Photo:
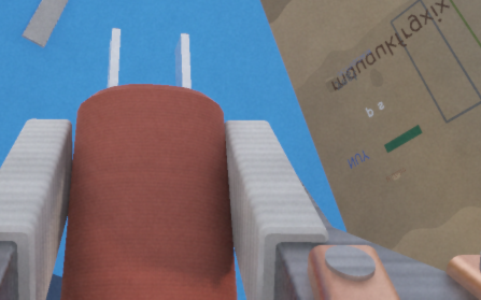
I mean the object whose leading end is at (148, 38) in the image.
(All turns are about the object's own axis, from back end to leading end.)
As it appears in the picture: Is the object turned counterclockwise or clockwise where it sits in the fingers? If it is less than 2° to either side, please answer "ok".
clockwise
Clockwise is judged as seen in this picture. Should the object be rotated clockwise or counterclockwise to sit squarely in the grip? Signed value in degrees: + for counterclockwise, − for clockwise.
8
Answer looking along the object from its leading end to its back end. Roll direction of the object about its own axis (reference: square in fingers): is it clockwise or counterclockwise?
counterclockwise
